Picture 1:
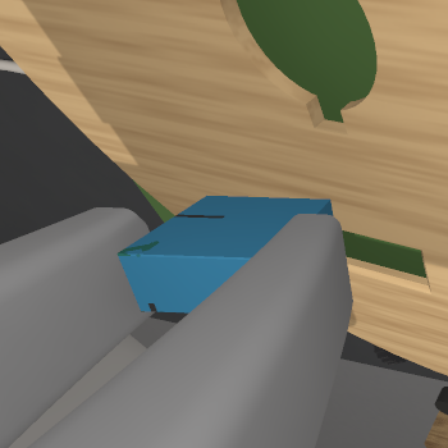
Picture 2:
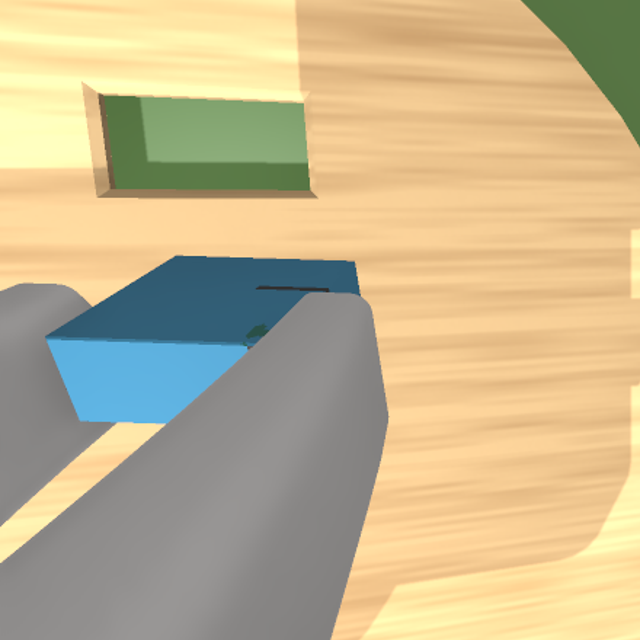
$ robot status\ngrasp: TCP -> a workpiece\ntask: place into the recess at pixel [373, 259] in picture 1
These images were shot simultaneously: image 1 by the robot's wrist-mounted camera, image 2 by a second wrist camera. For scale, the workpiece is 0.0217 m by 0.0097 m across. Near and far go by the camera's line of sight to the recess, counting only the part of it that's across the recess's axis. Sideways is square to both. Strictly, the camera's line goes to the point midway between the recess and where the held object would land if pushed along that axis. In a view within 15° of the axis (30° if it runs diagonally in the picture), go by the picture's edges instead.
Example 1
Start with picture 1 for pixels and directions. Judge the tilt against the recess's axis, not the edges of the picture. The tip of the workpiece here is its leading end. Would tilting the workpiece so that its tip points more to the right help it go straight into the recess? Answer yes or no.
yes
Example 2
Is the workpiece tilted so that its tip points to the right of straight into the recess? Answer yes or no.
no
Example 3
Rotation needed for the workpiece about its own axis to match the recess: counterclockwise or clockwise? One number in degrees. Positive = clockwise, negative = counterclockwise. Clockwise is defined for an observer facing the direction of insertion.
1
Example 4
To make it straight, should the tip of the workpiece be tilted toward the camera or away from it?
The tip should be tilted 25° toward the camera.
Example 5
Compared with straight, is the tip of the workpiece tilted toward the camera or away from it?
The tip is tilted 25° away from the camera.
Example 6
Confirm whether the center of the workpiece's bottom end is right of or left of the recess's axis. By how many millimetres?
left, 19 mm
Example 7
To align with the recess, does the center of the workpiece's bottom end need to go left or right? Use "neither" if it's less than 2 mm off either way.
right
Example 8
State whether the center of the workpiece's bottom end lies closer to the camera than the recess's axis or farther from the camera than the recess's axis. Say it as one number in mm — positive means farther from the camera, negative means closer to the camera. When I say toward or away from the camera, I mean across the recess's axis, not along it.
-9
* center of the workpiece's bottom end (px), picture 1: (275, 221)
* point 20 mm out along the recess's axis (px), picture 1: (319, 332)
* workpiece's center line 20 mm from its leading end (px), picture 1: (210, 281)
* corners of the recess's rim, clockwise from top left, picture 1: (318, 227), (417, 253), (426, 289), (334, 264)
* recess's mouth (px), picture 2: (206, 143)
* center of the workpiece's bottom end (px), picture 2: (274, 293)
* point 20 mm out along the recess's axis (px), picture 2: (154, 124)
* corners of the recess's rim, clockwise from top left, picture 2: (93, 91), (302, 99), (309, 190), (106, 188)
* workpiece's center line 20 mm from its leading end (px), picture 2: (180, 378)
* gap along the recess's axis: 12 mm
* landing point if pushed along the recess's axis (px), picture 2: (289, 284)
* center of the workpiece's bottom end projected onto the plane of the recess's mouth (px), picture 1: (313, 183)
